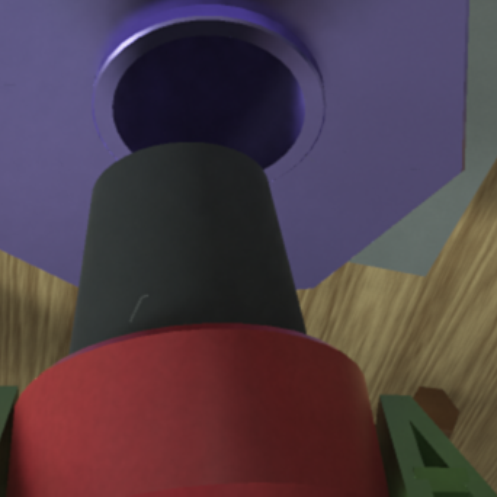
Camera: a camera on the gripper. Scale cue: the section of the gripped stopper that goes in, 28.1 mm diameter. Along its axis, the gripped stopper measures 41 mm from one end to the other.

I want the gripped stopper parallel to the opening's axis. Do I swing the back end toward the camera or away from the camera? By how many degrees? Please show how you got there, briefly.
If it were straight, the gripped stopper would be seen about 47° from end-on
It's seen about 58° from end-on
Its back end leans 58 - 47 = 11° away from the camera, so its leading end points toward the camera
=> Toward, 11 degrees

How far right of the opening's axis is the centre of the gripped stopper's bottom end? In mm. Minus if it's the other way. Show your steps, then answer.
Leading end at (181, 195), opening at (208, 113)
Gap along the axis ≈ 13.6 mm
Pushed straight in, it lands at (185, 126)
Its miss has a component of 22.9 px left
Scale that way ≈ 6.6 px/mm
Offset = 22.9 / 6.6 = 3.5 mm
=> -3.5

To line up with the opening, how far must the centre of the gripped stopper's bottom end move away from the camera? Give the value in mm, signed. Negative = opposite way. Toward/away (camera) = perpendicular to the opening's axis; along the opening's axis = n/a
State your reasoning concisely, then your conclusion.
Leading end at (181, 195), opening at (208, 113)
Gap along the axis ≈ 13.6 mm
Pushed straight in, it lands at (185, 126)
Its miss has a component of 14.5 px away from the camera
Scale that way ≈ 5.0 px/mm
Offset = 14.5 / 5.0 = 2.9 mm
=> -2.9

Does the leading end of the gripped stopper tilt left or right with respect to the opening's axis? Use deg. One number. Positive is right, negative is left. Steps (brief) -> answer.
Leading end at (181, 195)
30 mm back along its center line: (194, 436)
If it were straight, that would be at (167, 413)
The difference has a component of 27.2 px right
At about 9.25 px/mm, that's 27.2 / 9.25 = 2.9 mm
Its back end leans asin(2.9 / 30) = 6° that way, so its leading end points left
=> -6

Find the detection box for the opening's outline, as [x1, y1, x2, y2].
[112, 36, 304, 182]

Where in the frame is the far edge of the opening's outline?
(205, 182)

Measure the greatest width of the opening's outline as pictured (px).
192 px

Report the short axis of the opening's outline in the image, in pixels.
146 px
